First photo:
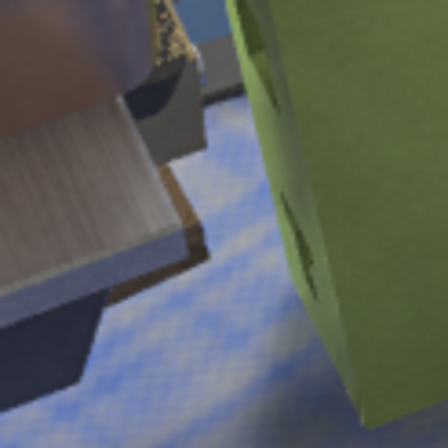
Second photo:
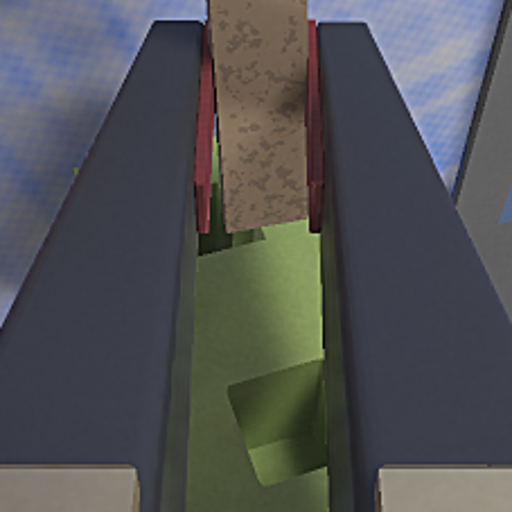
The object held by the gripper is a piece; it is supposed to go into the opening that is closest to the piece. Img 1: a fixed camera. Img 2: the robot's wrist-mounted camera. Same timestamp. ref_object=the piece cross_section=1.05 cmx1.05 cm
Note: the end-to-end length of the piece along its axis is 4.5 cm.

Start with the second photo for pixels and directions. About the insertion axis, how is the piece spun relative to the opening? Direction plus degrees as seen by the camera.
CW 8°

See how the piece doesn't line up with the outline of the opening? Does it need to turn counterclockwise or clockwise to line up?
counterclockwise

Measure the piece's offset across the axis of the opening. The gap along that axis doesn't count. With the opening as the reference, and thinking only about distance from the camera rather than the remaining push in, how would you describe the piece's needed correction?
Further from the camera

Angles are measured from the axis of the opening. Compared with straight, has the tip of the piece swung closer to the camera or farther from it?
closer

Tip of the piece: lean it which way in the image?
Left

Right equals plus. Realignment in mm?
-6 mm

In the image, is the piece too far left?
No

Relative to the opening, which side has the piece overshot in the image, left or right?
Right
